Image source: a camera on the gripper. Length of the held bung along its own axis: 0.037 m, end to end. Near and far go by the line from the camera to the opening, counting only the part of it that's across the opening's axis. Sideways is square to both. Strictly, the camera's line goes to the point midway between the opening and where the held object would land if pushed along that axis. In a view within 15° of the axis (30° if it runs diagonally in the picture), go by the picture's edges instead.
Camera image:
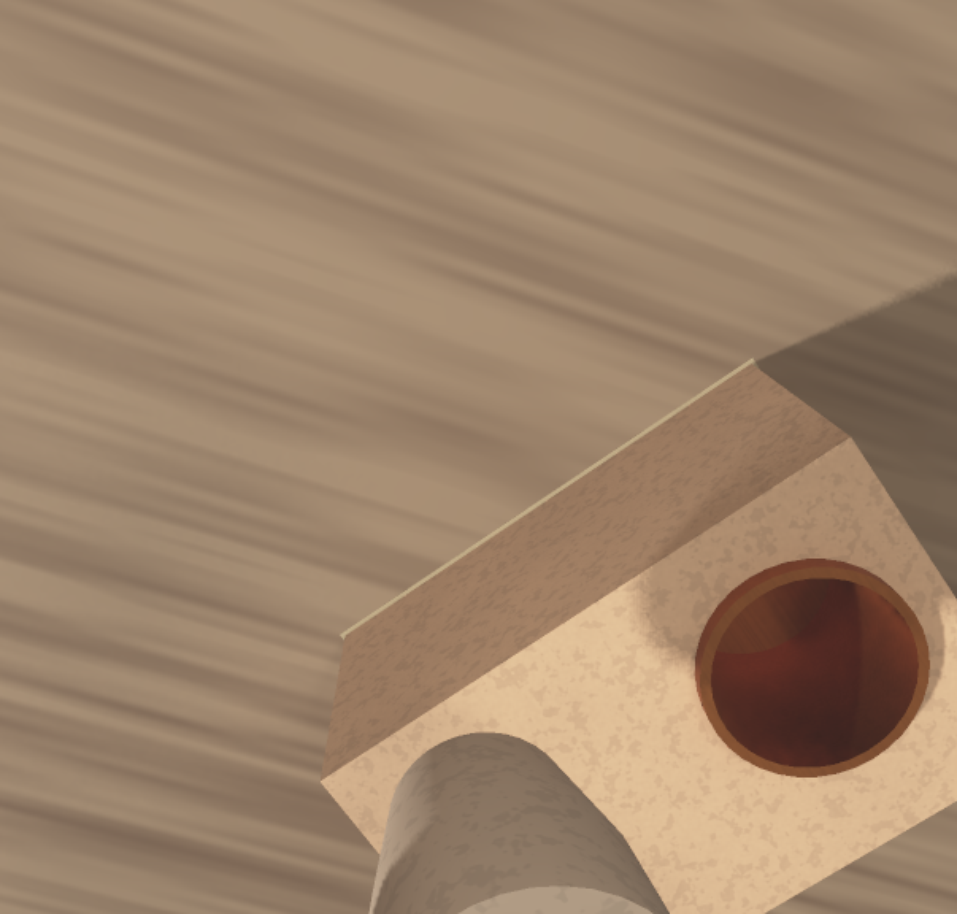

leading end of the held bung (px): (481, 819)
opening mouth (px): (814, 674)
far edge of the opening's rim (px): (843, 761)
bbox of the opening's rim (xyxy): [711, 578, 917, 767]
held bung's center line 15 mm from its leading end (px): (502, 893)
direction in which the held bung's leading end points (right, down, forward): [-0.08, -0.21, 0.97]
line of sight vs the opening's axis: 29°
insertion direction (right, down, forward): [0.02, -0.26, 0.97]
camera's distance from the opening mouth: 17.3 cm
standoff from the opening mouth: 28.3 mm
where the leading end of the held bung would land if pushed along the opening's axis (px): (473, 704)
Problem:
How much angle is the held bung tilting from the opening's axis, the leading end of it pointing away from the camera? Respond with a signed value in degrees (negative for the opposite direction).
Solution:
1
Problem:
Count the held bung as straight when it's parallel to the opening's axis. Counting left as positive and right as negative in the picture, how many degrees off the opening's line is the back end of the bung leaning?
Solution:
-6°
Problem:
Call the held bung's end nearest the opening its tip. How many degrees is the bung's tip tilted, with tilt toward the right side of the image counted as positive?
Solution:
-6°
